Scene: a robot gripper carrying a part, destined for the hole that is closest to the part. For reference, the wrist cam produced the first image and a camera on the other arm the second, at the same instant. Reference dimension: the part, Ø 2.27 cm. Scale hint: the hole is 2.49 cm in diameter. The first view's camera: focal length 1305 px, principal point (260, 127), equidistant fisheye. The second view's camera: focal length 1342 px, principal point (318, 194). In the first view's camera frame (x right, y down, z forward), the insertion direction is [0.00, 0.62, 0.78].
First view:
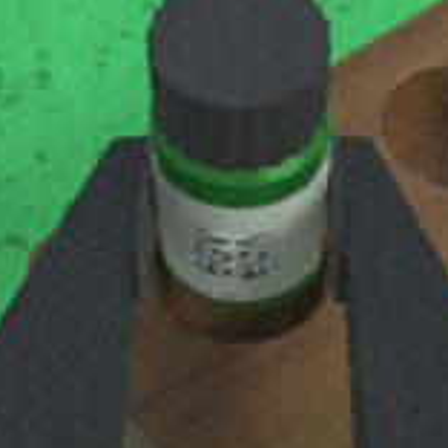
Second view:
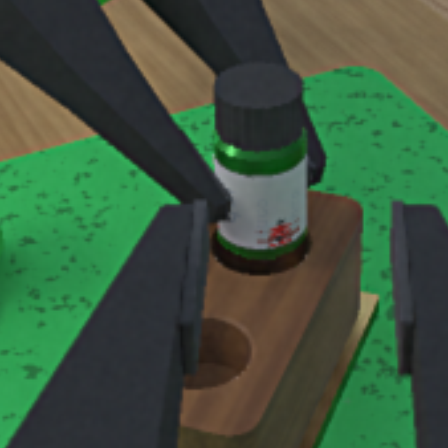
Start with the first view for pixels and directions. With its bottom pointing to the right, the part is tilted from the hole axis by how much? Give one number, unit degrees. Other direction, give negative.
0
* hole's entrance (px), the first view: (242, 264)
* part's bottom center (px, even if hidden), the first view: (242, 250)
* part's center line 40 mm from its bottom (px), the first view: (239, 65)
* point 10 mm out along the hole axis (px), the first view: (241, 225)
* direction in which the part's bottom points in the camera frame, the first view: [0.00, 0.62, 0.79]
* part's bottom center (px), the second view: (261, 237)
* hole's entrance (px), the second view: (260, 243)
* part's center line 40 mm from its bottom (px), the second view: (259, 103)
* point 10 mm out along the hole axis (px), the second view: (260, 211)
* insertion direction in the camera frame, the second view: [-0.01, 0.81, 0.58]
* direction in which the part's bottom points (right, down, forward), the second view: [-0.01, 0.81, 0.58]
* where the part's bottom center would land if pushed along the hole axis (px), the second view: (262, 244)
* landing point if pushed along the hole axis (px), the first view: (243, 259)
